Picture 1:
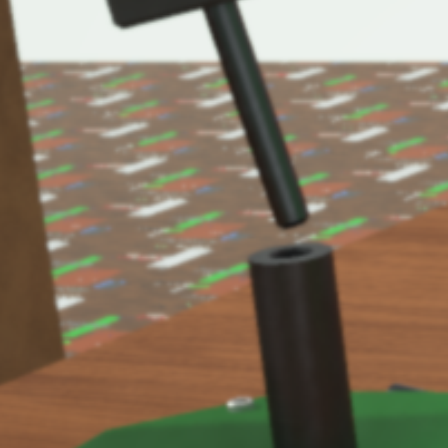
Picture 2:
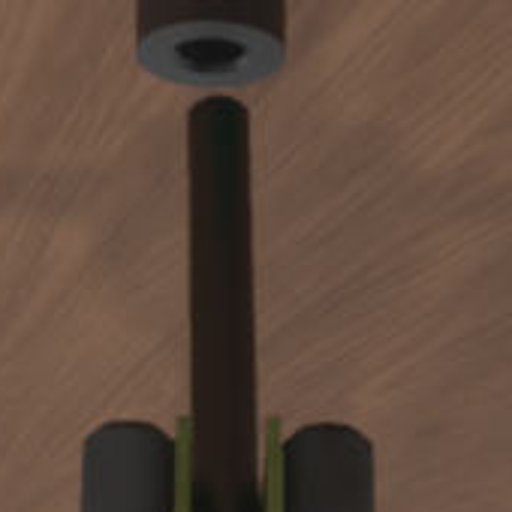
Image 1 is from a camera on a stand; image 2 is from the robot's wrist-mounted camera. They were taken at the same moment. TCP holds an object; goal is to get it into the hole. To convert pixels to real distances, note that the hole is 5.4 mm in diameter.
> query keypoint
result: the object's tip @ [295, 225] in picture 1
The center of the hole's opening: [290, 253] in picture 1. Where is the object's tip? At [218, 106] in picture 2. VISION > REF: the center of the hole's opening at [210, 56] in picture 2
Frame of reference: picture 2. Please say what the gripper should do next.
Tilt the object's tail end 13 degrees away from the camera, pivoting on its tip. Move the object 0.6 mm left and 1.0 mm toward the camera. Then push it straight in.
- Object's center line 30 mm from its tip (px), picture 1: [225, 21]
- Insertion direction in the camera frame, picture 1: [0.09, 0.96, 0.25]
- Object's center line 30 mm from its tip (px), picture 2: [224, 449]
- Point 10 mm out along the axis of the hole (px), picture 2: [209, 176]
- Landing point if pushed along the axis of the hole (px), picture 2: [218, 62]
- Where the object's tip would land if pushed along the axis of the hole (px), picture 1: [298, 251]

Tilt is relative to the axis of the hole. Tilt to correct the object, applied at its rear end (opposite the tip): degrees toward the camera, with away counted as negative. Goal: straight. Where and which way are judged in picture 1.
6°

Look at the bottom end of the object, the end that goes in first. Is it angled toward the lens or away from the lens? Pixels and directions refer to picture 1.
toward

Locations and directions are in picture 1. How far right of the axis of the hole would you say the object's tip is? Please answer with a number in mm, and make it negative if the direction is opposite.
1.2
